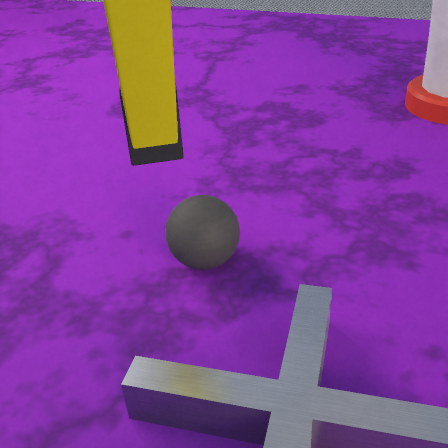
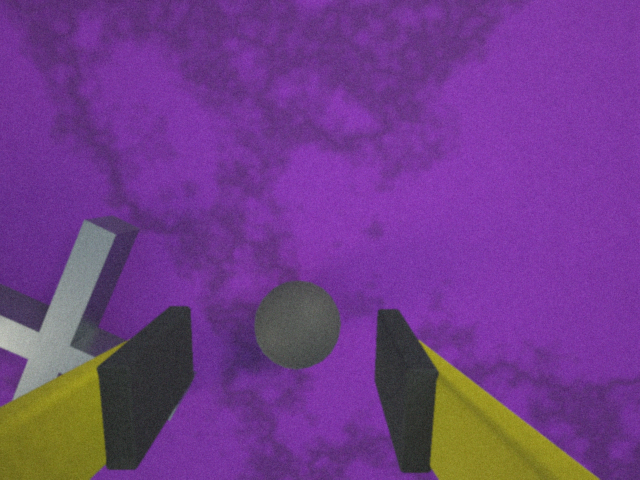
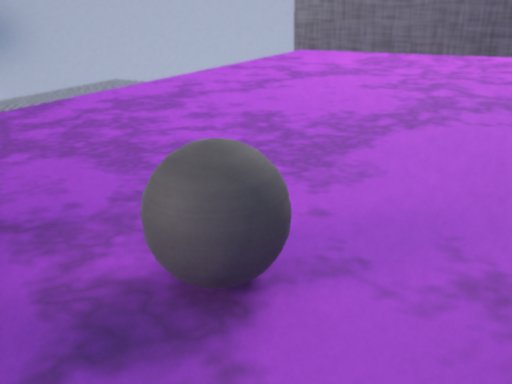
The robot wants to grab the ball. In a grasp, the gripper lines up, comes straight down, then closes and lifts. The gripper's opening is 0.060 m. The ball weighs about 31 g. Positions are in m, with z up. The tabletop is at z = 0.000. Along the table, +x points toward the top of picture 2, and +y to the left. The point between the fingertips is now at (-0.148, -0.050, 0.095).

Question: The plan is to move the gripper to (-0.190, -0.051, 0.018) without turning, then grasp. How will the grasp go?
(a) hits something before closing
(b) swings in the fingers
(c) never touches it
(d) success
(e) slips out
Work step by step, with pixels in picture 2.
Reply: Open fingertips: (247, 349) and (353, 351)
Their height above the table: 0.018 m
Way in: clear.
The fingers overlap it by 0.027 m from their tips.
Width at the pads: 0.044 m
Once gripped, the pads press on it about 10° from head-on.
Weight: about 31 g
Center of mass: (297, 323), 0.015 m horizontally from the middle of where it's gripped
The pads can hold that.
Answer: d

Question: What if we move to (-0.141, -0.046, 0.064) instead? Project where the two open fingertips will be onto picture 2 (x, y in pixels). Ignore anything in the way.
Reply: (209, 292) and (354, 294)

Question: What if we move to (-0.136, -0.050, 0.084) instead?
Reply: (201, 296) and (371, 299)
